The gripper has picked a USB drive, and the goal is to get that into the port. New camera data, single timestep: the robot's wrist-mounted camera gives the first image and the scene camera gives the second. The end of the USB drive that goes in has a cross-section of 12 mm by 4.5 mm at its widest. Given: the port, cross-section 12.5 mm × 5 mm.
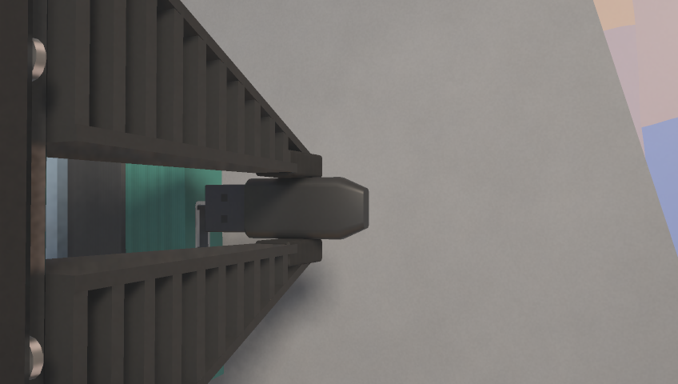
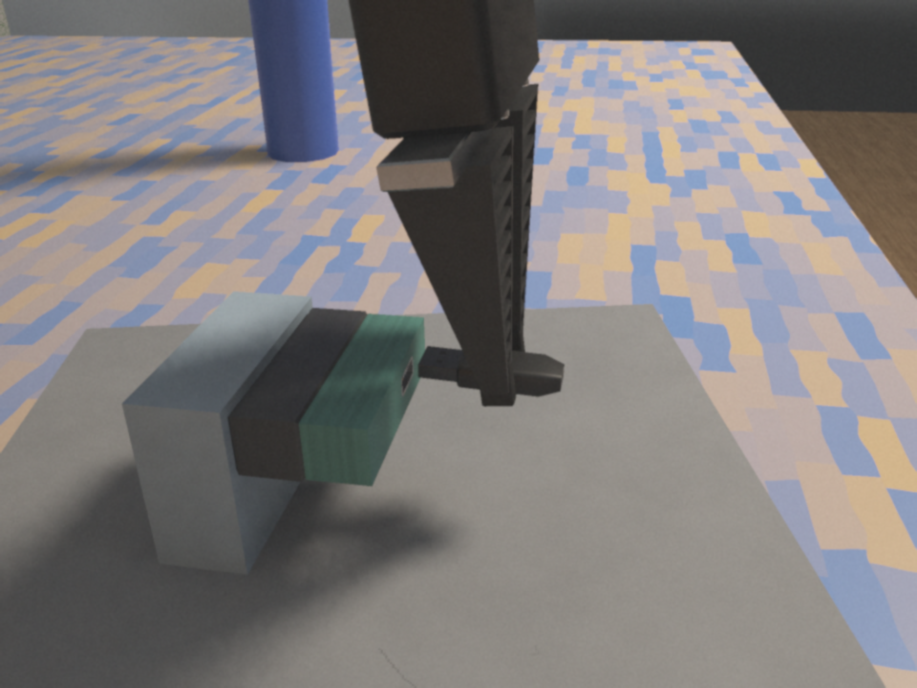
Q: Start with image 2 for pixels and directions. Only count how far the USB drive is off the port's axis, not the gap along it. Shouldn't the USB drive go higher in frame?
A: No
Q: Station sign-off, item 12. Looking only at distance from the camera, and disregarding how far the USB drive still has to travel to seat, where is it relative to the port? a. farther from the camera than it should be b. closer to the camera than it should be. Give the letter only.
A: a
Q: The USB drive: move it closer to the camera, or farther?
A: Closer
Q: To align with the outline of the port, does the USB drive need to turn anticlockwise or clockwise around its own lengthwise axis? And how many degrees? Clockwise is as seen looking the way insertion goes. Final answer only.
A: 0.6 degrees clockwise
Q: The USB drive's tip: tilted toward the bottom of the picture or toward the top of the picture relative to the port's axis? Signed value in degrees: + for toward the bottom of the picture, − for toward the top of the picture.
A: -2.1
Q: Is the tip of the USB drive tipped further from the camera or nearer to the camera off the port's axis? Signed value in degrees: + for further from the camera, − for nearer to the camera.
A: 0.1
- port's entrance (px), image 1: [202, 228]
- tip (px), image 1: [208, 208]
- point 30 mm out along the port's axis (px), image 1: [307, 227]
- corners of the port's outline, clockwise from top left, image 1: [197, 204], [207, 204], [207, 251], [197, 252]
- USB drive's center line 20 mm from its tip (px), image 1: [280, 208]
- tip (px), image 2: [422, 361]
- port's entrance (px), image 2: [407, 376]
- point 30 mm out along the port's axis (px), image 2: [507, 384]
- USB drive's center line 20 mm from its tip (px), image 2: [488, 369]
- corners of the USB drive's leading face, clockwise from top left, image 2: [427, 345], [427, 358], [417, 378], [417, 364]
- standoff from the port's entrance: 0.35 cm
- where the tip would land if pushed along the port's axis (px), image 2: [411, 360]
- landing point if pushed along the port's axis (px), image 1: [197, 208]
